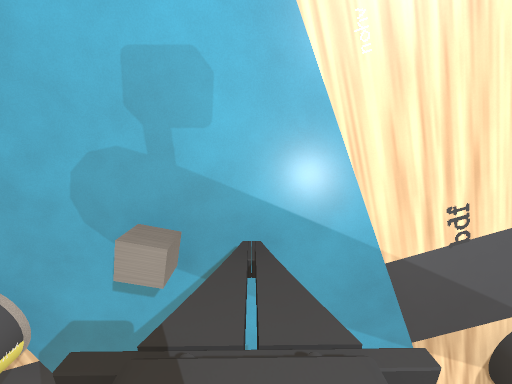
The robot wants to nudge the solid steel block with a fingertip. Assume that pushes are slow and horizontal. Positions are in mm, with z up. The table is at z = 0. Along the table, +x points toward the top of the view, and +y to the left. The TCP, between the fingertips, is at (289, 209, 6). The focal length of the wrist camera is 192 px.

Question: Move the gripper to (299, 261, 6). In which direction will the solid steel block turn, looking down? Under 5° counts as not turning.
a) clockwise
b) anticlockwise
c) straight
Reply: b
